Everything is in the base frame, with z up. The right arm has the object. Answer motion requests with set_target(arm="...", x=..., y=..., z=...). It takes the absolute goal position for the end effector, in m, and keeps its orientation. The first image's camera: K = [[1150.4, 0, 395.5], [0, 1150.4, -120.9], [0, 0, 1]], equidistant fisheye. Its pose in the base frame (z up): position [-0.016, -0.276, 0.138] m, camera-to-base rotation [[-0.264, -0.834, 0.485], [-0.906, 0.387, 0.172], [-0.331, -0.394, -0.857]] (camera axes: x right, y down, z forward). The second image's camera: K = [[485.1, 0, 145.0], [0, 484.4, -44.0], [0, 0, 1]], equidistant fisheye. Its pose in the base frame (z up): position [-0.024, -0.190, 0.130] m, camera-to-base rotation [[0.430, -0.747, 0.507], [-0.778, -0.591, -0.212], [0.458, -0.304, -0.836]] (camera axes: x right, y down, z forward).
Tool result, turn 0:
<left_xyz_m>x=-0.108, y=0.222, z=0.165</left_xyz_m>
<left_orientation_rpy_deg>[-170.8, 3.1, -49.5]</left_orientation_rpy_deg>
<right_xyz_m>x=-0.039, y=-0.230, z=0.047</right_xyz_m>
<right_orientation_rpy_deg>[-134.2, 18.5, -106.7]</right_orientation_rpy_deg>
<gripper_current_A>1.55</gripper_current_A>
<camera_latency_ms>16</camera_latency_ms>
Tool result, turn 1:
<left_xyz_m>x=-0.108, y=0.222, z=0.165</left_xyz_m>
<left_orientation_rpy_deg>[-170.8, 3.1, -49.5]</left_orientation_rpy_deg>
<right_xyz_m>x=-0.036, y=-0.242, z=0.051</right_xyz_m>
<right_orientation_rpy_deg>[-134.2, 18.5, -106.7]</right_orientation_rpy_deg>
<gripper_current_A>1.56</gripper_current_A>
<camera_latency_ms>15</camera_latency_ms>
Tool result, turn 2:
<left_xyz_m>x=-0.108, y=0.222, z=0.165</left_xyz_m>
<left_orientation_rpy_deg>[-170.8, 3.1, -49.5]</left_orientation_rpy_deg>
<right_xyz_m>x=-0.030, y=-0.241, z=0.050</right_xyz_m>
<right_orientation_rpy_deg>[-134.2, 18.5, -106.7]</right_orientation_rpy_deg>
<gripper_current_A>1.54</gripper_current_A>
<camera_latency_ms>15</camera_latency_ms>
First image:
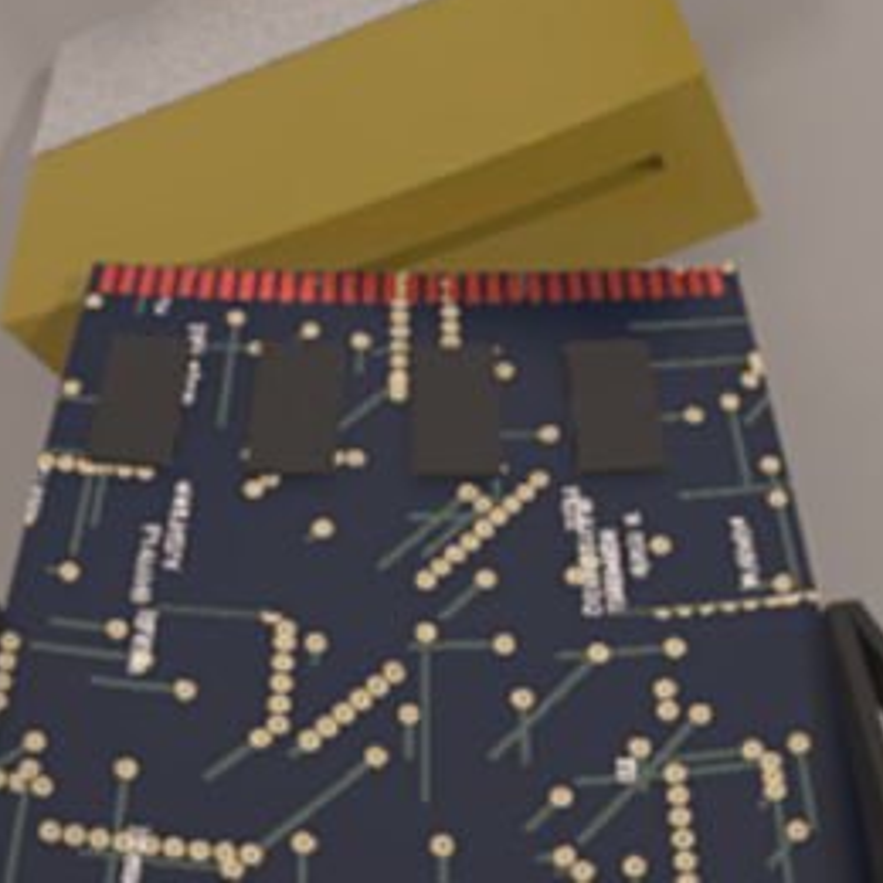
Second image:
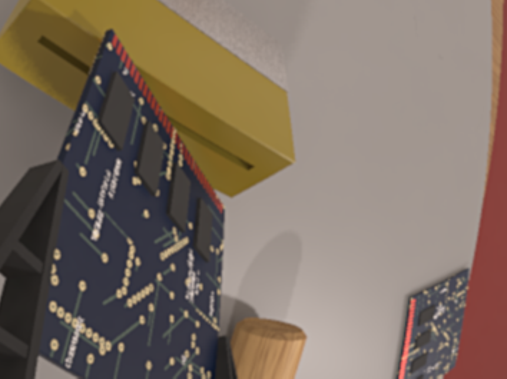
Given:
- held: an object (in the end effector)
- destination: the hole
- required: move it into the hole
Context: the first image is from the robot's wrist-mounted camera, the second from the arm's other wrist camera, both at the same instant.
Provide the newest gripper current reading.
1.54 A

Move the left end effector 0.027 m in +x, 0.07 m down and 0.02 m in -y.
set_target(arm="left", x=-0.081, y=0.202, z=0.095)
